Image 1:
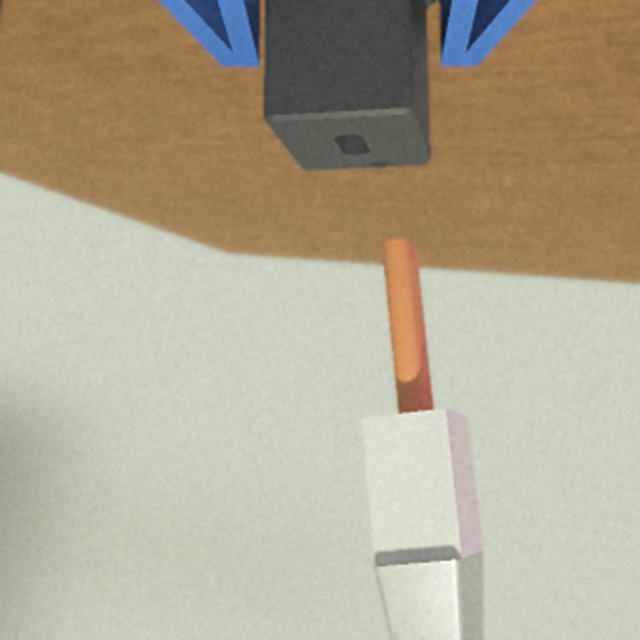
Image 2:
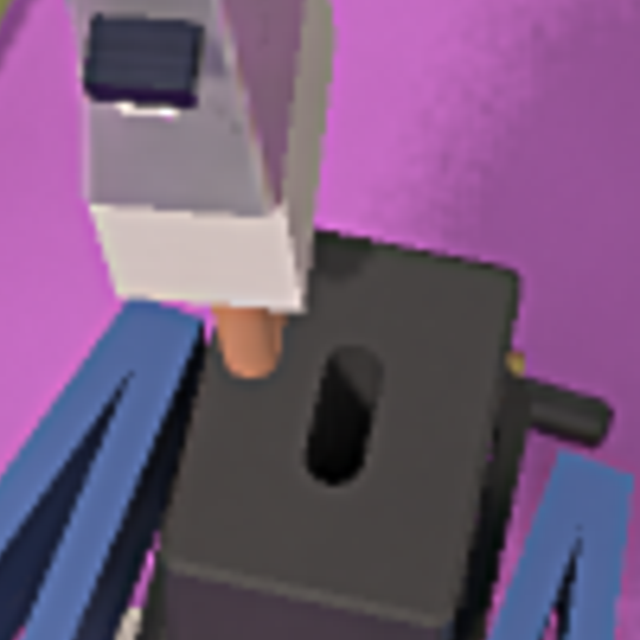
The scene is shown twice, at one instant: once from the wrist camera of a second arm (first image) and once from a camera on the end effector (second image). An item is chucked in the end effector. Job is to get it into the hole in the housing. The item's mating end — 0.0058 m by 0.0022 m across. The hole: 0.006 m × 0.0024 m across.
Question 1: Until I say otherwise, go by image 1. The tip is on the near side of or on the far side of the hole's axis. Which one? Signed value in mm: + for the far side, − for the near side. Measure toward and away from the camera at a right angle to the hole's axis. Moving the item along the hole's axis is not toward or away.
0.1

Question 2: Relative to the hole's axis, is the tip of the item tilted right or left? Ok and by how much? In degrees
Left, 4.7°

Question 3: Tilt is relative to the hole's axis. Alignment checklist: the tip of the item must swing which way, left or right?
right

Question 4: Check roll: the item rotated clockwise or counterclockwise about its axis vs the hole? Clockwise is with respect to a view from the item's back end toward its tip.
Counterclockwise

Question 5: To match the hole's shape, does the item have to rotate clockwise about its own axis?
Yes

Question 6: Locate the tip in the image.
[399, 245]

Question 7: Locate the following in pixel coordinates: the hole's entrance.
[352, 145]

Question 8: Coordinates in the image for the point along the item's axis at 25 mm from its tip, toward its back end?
[432, 562]

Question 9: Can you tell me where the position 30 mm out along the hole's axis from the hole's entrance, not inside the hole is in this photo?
[355, 516]

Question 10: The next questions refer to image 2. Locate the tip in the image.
[257, 309]

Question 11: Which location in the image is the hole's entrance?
[344, 414]

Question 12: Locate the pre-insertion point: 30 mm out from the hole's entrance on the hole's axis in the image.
[368, 127]

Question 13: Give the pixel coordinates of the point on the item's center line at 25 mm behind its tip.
[199, 33]

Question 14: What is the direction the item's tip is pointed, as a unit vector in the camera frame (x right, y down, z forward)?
[0.11, 0.32, 0.94]

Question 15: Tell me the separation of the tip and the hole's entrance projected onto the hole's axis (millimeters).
8.5 mm

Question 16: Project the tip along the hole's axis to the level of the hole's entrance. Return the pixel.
[256, 381]

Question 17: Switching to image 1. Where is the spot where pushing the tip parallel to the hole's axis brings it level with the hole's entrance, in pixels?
[397, 144]
